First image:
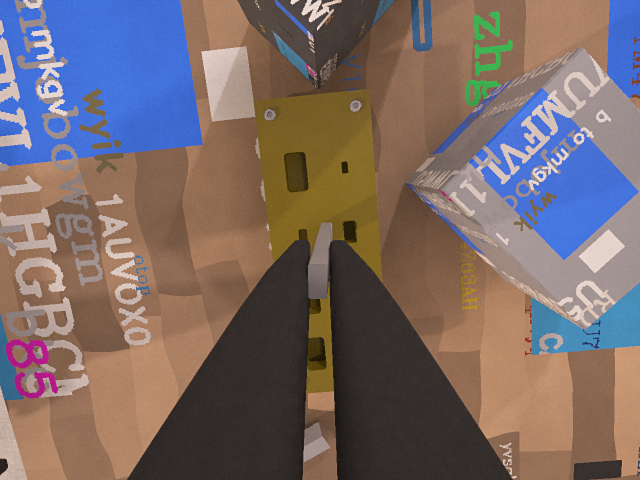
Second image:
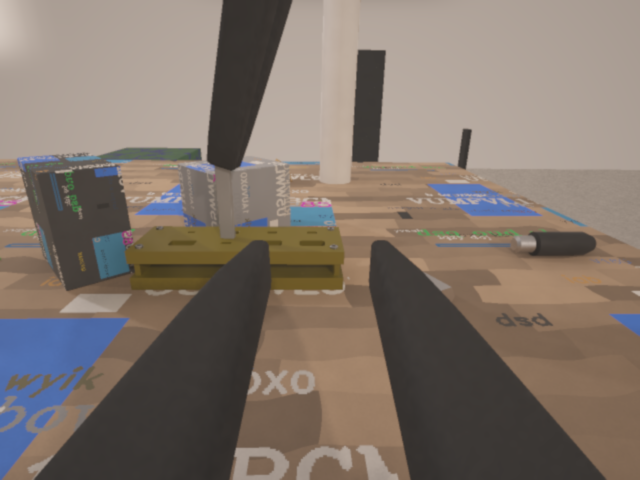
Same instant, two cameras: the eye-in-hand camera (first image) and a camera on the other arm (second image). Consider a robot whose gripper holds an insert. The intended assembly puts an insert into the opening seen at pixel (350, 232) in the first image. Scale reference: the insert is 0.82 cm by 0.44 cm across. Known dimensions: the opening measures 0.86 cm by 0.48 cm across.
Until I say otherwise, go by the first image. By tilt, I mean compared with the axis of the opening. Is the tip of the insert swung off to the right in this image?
Yes.
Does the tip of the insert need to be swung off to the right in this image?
No.
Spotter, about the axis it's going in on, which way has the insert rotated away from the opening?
Clockwise
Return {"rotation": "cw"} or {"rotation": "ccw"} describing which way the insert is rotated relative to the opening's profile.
{"rotation": "cw"}
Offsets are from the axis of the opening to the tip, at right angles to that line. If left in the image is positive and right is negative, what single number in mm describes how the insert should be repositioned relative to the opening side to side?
-9.0 mm
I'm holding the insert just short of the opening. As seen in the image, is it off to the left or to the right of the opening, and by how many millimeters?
To the left, 9.0 mm
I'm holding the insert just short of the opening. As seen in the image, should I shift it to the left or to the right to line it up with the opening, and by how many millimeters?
To the right, 9.0 mm
